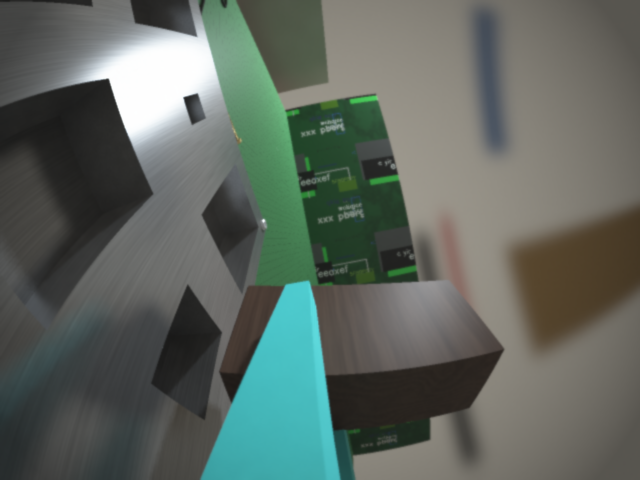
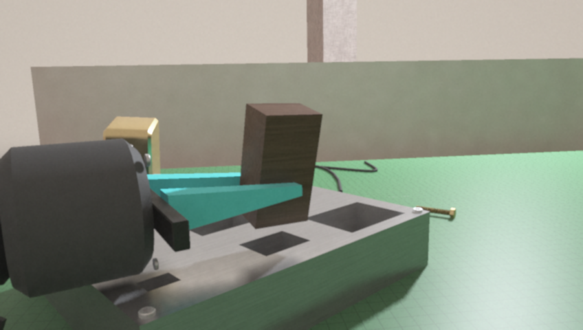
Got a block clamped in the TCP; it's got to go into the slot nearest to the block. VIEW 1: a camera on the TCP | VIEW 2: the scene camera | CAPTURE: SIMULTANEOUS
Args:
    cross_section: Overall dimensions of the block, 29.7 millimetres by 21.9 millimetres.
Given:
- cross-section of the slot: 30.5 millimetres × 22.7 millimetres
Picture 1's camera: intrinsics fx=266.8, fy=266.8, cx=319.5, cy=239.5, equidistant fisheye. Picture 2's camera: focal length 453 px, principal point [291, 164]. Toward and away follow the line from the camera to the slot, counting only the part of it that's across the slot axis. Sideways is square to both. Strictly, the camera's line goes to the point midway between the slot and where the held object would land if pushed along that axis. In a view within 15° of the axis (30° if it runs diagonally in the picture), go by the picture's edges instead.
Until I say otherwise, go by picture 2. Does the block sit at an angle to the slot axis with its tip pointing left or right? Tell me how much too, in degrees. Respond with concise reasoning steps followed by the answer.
Tip at [272, 215]
50 mm back along its center line: [282, 122]
If it were straight, that would be at [269, 118]
The difference has a component of 12.9 px right
At about 2.05 px/mm, that's 12.9 / 2.05 = 6.3 mm
Its back end leans asin(6.3 / 50) = 7° that way, so its tip points left
So: 7° left
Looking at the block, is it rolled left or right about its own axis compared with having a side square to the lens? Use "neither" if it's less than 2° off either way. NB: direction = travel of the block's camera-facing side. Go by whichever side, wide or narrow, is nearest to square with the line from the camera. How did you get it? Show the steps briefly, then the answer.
Across its tip, its midline runs from [246, 219] to [297, 211]
Square to the camera, that would run from [243, 212] to [300, 218]
So it's rolled about 30° right
So: Right
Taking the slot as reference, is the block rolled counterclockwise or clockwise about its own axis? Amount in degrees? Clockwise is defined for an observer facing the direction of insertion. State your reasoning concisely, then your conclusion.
Across its tip, its midline runs from [246, 219] to [297, 211]
Matched to the slot, that would run from [249, 222] to [293, 209]
So it's rolled about 13° clockwise
So: 13° clockwise
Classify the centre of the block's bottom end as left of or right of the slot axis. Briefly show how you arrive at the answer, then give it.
Tip at [272, 215], slot at [274, 242]
Gap along the axis ≈ 15.1 mm
Pushed straight in, it lands at [273, 243]
Its miss has a component of 1.8 px left
Scale that way ≈ 1.91 px/mm
Offset = 1.8 / 1.91 = 0.9 mm
So: Left
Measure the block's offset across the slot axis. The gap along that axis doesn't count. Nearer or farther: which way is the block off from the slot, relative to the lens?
Nearer
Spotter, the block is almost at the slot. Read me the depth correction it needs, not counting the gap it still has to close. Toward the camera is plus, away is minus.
-0.9 mm
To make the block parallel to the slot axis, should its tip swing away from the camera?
No
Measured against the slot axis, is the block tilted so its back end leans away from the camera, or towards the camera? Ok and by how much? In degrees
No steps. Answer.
10° towards
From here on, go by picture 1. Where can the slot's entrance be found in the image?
[193, 353]
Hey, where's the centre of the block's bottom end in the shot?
[243, 354]
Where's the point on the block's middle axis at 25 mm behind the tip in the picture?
[346, 355]
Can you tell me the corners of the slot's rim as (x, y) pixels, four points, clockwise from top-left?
[187, 283], [222, 332], [204, 420], [150, 383]
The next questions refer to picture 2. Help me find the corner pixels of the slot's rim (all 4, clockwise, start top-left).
[238, 244], [282, 230], [310, 240], [266, 256]
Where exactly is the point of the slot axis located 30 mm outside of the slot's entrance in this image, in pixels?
[273, 186]
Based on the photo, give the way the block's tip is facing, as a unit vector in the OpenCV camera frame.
[-0.11, 0.93, 0.34]
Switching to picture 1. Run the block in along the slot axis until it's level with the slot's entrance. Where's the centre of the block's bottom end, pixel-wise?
[192, 357]
